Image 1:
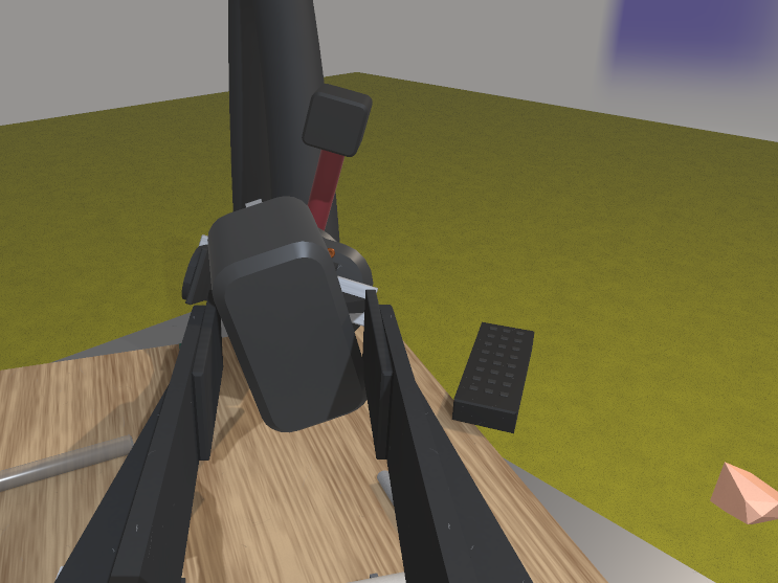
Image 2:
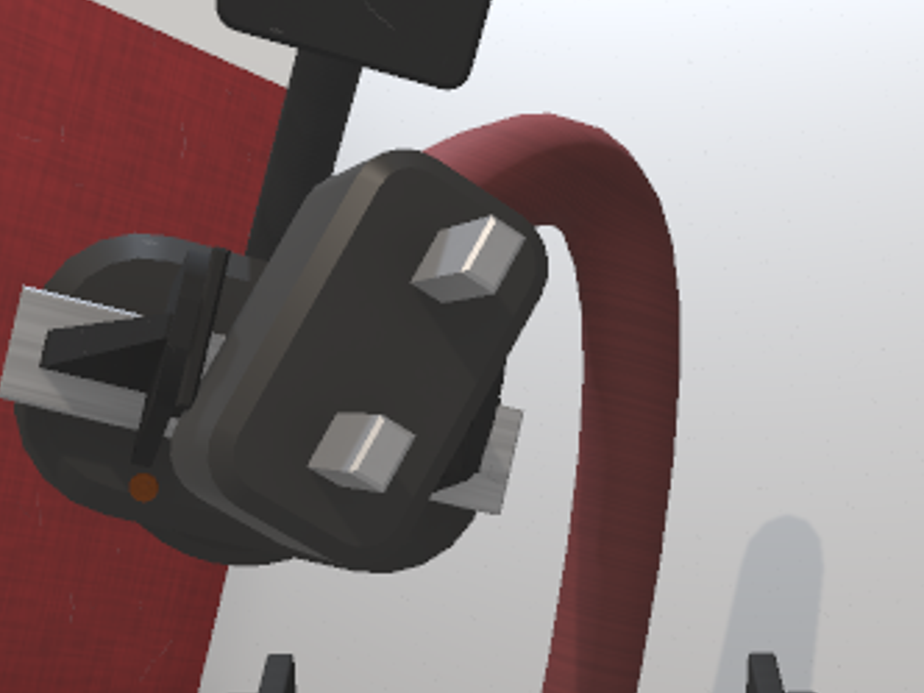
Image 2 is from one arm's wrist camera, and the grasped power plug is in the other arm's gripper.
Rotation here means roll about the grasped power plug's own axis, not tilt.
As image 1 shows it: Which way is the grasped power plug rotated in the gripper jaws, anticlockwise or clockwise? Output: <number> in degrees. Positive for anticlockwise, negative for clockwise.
17
